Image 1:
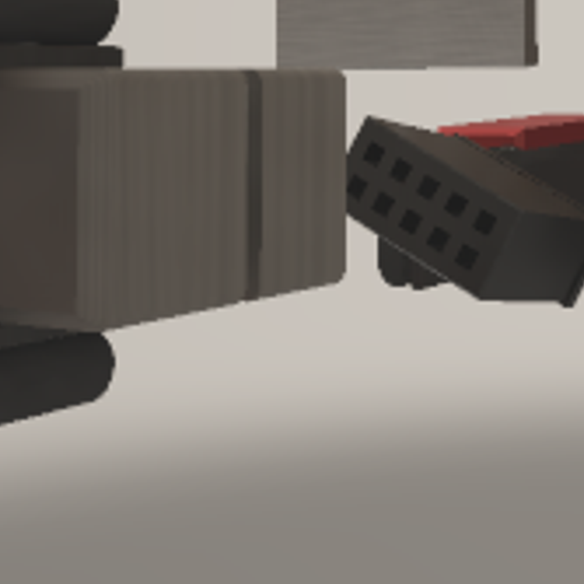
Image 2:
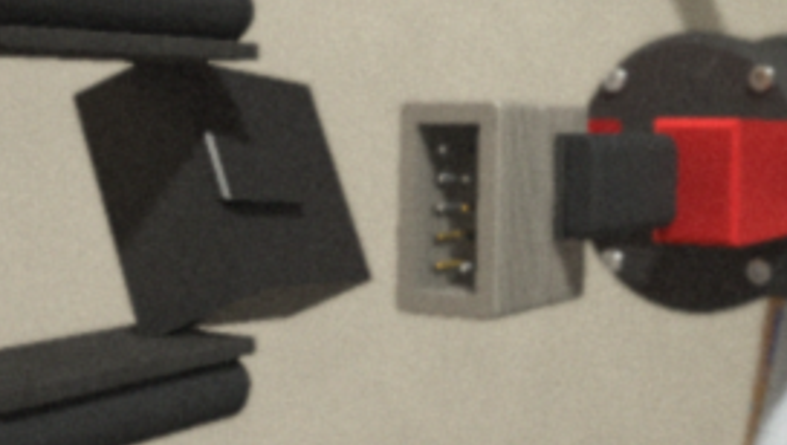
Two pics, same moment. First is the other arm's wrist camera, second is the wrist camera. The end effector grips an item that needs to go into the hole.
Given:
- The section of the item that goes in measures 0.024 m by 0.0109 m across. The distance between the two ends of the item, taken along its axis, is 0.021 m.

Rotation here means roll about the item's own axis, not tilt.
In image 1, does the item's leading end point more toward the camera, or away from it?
Toward
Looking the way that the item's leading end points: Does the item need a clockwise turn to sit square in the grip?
Yes
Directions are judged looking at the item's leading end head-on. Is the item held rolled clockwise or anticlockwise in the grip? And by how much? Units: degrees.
24° clockwise
